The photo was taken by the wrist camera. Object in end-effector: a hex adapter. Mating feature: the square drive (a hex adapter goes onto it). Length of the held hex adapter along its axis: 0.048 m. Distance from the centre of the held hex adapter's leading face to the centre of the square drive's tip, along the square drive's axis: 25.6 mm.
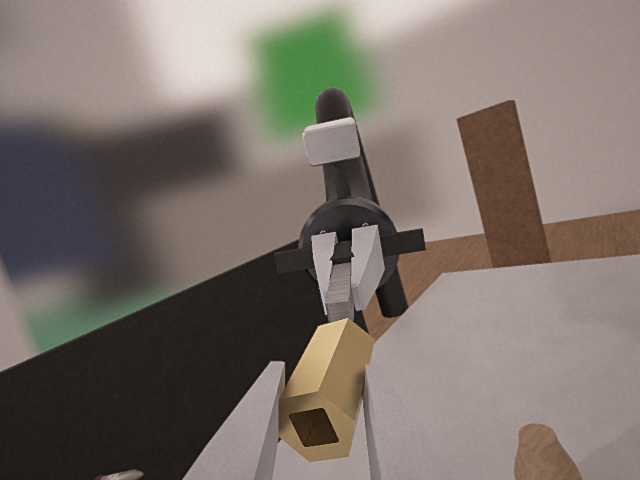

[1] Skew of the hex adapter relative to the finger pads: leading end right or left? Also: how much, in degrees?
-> right, 14 deg
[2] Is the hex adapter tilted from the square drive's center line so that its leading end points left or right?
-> right
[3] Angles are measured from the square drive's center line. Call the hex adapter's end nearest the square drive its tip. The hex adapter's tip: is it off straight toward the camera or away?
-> Toward, by 3°.
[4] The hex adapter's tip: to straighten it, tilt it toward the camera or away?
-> Away, by 3°.
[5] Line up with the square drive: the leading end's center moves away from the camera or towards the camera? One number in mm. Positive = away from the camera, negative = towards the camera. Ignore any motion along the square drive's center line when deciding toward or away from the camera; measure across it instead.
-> -4
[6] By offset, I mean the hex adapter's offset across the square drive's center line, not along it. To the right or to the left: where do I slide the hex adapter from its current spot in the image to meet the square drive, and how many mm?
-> To the left, 4 mm
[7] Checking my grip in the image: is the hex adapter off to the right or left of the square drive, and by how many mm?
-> Right, 4 mm
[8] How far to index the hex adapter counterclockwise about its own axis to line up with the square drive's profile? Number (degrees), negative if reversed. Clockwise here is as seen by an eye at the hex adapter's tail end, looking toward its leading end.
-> -12
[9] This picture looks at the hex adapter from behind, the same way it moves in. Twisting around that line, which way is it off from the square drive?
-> Counterclockwise.
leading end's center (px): [344, 346]
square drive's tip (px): [339, 312]
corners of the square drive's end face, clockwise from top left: [326, 303], [347, 300], [351, 320], [330, 323]
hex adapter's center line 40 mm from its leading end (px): [320, 410]
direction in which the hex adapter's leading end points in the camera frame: [0.26, -0.28, 0.92]
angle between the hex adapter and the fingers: 14 deg
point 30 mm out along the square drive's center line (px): [334, 343]
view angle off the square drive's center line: 25 deg
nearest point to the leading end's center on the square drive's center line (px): [335, 337]
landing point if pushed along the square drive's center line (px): [346, 319]
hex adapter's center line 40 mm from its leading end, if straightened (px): [339, 409]
